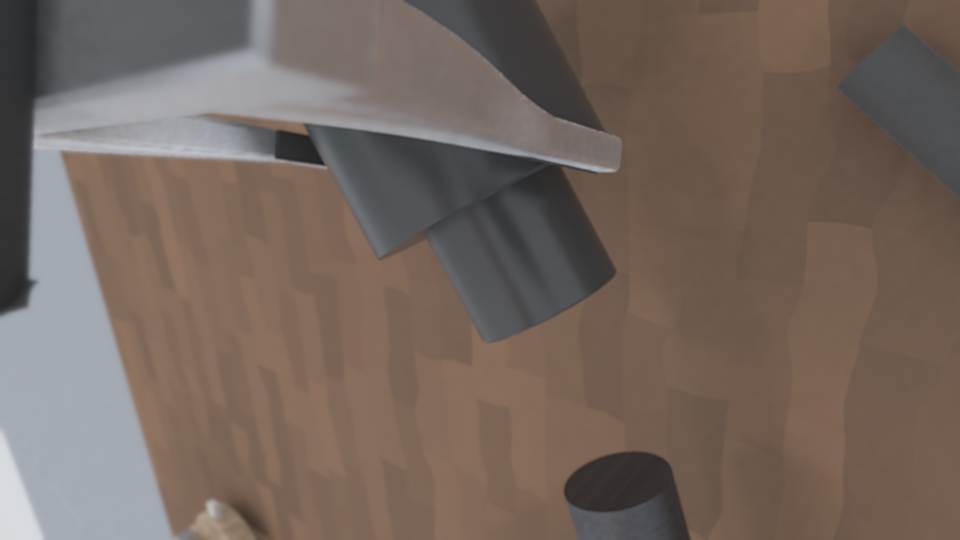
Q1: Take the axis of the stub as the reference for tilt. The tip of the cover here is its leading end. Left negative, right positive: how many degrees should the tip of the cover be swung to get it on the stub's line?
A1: -12°

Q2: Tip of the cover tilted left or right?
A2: Right

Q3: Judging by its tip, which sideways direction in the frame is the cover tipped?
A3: Right

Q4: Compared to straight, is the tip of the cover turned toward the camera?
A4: Yes

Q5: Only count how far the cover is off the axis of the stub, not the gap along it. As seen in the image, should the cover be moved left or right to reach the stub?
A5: Right

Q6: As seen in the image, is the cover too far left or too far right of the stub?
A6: Too far left

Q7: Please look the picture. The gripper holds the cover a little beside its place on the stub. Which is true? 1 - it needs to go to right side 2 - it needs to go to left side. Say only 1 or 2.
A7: 1
